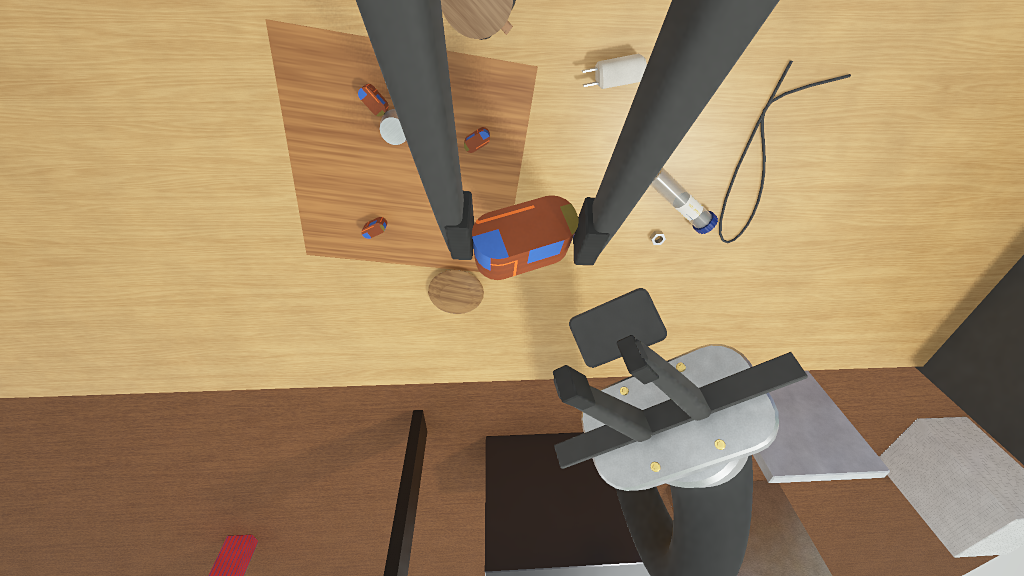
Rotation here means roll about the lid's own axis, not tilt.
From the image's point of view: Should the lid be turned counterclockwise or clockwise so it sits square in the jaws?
clockwise
